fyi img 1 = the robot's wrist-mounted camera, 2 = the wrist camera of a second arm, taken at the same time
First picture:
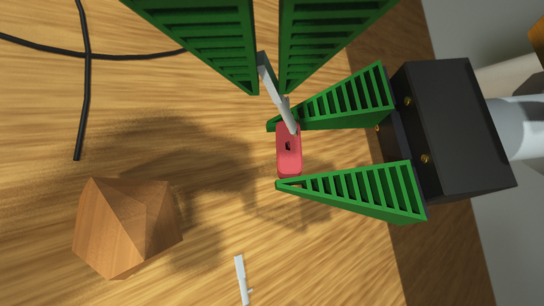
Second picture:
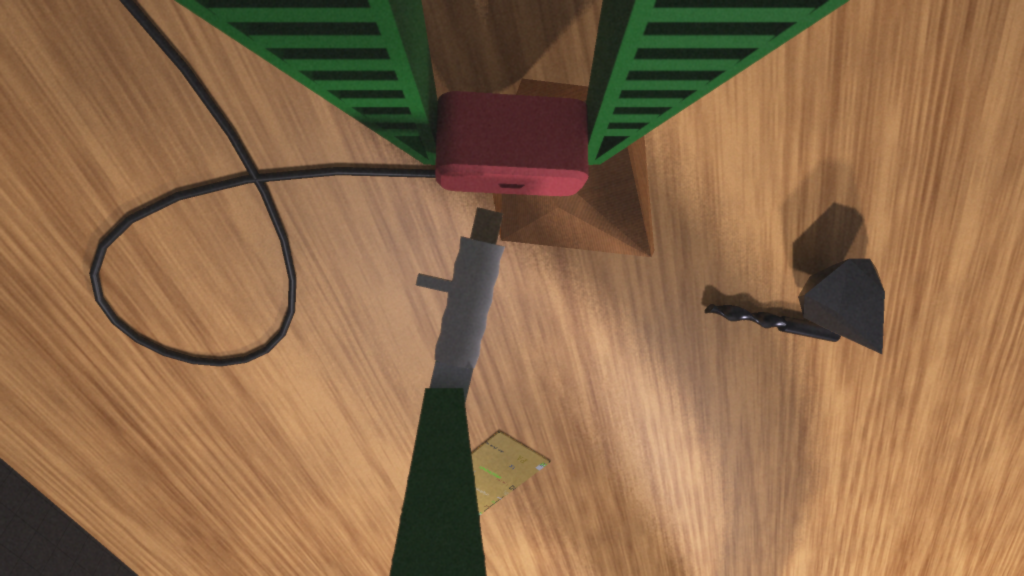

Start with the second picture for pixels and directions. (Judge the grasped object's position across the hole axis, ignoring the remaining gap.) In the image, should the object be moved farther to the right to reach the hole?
Yes

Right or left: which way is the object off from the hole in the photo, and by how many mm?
Left, 4.1 mm

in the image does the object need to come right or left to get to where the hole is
right

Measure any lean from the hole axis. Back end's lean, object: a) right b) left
b

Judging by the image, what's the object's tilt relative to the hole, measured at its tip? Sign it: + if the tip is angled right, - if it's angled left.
12°

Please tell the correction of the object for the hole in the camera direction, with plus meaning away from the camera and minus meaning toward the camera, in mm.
+4.4 mm

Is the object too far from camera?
No

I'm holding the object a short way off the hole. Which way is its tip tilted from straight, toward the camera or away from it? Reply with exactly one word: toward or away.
toward

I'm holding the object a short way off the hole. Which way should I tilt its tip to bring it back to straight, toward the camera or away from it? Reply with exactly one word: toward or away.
away

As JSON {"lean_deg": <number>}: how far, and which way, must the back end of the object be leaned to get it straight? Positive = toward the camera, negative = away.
{"lean_deg": 16}
